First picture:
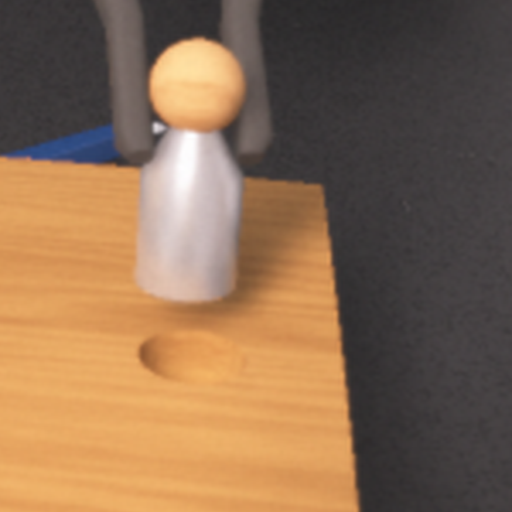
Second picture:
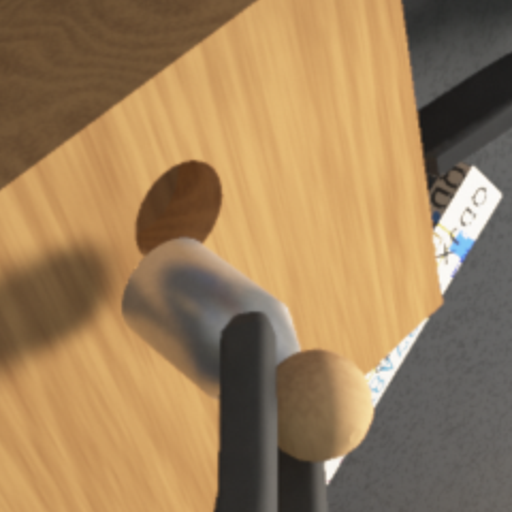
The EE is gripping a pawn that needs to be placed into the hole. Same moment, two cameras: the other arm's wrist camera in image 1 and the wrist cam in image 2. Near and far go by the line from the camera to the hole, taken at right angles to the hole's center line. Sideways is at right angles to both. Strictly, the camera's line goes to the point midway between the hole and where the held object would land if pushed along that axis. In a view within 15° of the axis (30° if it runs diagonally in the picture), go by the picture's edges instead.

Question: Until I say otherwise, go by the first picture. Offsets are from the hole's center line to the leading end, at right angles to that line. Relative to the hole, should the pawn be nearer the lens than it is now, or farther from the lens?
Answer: Nearer
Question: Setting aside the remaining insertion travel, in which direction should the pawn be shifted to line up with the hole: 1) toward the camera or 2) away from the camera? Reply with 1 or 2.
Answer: 1
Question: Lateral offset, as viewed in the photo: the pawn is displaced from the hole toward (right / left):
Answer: Left
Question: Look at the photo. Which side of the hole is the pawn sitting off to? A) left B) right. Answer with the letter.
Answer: A
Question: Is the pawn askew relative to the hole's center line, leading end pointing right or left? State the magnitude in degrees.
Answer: Right, 1 degree
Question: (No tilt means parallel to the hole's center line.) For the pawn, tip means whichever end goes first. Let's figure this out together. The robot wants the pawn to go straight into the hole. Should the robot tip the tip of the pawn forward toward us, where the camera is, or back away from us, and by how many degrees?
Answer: Back away from us, 3 degrees.
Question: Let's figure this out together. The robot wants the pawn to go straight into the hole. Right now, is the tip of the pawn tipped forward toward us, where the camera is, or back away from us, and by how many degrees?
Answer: Forward toward us, 3 degrees.
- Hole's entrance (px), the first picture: x=192, y=356
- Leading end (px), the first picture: x=185, y=284
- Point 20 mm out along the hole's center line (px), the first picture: x=206, y=198
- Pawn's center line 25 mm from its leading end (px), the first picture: x=197, y=83
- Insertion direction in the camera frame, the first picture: [-0.05, 0.87, 0.49]
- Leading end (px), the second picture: x=164, y=285
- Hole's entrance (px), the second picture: x=179, y=213
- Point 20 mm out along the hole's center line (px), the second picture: x=305, y=289
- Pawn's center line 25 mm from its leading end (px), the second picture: x=320, y=408
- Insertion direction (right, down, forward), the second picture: [-0.68, -0.42, 0.60]
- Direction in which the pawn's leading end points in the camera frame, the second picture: [-0.65, -0.47, 0.60]
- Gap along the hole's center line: 5.5 mm
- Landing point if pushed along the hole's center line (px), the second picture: x=133, y=264
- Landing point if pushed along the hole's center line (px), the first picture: x=181, y=324
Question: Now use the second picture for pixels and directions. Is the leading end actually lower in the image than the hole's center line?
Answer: Yes
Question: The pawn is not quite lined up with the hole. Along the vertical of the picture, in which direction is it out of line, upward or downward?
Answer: Downward
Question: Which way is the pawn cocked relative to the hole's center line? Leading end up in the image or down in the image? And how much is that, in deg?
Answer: Up, 3 degrees
